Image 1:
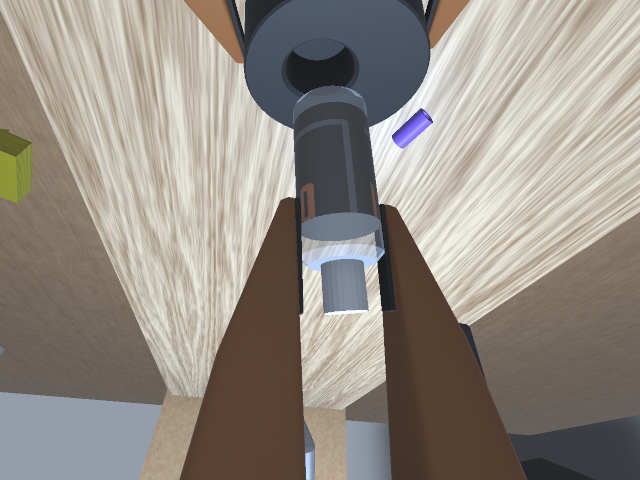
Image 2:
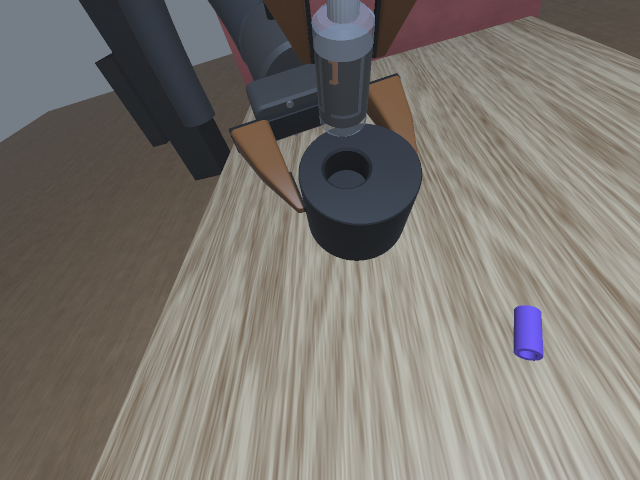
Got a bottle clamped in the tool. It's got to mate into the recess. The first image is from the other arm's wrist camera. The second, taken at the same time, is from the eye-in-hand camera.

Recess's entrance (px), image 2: [346, 167]
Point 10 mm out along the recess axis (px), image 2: [346, 155]
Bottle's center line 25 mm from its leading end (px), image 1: [335, 183]
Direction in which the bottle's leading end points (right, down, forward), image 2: [0.07, 0.42, 0.91]

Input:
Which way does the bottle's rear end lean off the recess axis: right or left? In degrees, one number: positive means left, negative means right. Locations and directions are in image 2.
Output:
0
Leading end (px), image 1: [328, 108]
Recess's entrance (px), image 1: [320, 73]
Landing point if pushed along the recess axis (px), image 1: [324, 49]
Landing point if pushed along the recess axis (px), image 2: [342, 153]
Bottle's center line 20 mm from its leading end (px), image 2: [343, 85]

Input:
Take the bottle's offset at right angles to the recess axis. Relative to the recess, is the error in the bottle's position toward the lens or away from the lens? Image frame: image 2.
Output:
Away from the lens

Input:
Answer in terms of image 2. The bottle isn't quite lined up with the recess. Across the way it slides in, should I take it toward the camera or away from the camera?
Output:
toward
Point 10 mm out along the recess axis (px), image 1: [321, 97]
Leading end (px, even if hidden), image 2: [342, 122]
